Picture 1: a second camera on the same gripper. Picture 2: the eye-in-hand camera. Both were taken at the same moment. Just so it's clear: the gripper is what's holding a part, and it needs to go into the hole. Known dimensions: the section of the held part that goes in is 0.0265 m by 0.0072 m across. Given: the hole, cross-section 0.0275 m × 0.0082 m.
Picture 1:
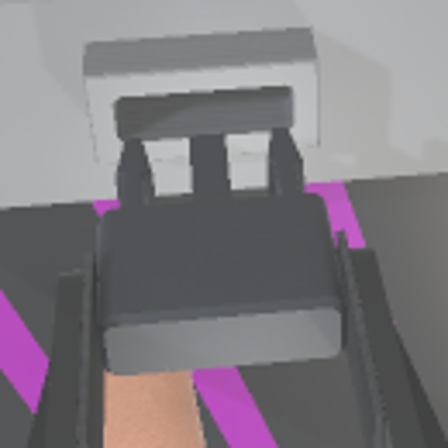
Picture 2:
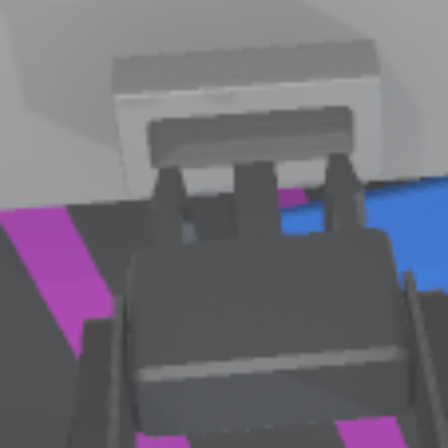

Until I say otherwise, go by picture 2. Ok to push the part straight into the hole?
Yes. It's lined up and straight, so slide it straight in.

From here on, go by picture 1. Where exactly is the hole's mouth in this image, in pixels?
(205, 114)

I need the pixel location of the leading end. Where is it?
(208, 153)

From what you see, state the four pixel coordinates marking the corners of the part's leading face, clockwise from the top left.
(123, 139), (288, 126), (290, 166), (129, 179)

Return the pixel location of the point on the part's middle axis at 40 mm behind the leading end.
(224, 337)

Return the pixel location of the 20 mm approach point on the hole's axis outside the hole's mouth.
(211, 190)

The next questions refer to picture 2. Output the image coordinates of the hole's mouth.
(251, 138)

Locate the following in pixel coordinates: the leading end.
(255, 183)

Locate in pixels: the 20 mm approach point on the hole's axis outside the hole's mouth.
(259, 226)

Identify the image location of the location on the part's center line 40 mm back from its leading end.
(273, 393)

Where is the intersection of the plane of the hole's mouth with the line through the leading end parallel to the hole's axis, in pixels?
(251, 138)

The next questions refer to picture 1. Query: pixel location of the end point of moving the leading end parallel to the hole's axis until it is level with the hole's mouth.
(205, 114)
